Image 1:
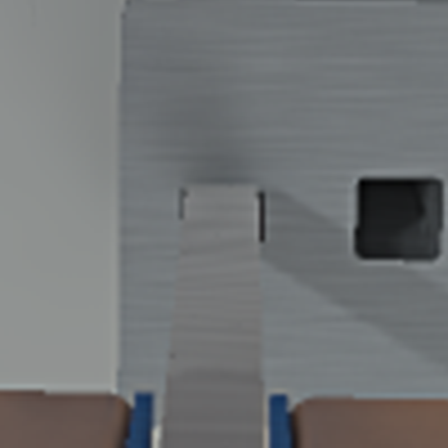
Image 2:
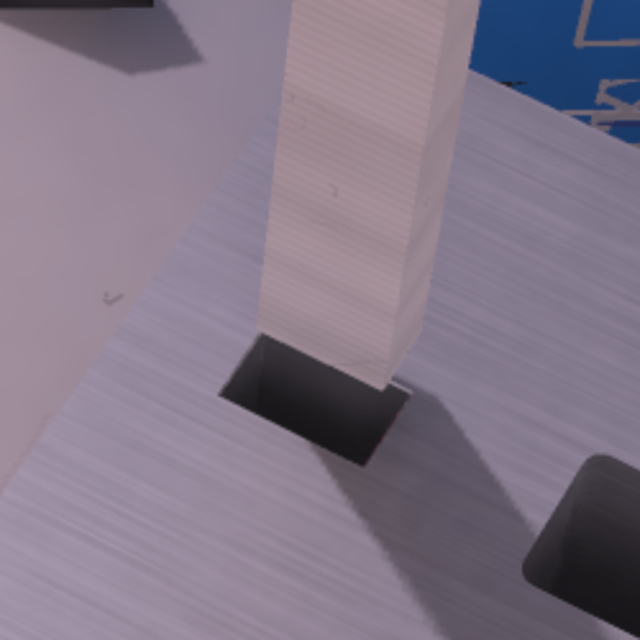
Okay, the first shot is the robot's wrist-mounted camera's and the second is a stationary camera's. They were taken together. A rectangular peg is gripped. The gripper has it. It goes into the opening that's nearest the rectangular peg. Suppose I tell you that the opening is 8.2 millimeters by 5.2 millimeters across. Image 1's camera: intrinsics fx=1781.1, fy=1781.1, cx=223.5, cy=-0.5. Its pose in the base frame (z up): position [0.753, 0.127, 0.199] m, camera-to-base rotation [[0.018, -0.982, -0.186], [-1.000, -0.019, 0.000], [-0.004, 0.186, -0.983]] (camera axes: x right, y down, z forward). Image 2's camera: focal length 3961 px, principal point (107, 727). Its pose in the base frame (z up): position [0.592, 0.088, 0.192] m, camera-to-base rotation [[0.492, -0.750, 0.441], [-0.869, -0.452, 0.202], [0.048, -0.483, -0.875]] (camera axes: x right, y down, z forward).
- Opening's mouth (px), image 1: (222, 215)
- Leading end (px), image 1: (221, 205)
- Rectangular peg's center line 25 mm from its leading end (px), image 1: (218, 299)
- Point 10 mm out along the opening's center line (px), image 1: (221, 247)
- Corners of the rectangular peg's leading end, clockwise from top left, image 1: (186, 184), (258, 186), (257, 226), (185, 224)
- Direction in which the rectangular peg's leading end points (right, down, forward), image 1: [0.01, -0.21, 0.98]
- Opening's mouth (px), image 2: (315, 393)
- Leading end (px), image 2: (338, 330)
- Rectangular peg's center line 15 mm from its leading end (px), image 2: (364, 152)
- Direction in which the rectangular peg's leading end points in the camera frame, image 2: [-0.03, 0.47, 0.88]
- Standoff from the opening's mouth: 0.0031 m
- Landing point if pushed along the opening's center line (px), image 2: (332, 364)
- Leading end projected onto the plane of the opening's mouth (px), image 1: (222, 196)
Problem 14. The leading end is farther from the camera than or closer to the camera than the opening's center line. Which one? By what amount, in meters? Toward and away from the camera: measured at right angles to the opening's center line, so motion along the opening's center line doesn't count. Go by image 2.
0.0019 m farther
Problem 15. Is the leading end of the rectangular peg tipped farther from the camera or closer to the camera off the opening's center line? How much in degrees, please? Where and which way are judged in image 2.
1° farther
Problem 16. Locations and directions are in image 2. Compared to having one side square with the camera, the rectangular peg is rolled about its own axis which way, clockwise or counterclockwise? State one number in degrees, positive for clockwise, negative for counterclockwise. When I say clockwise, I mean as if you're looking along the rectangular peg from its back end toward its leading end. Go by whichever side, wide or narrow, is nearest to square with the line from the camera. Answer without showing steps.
21
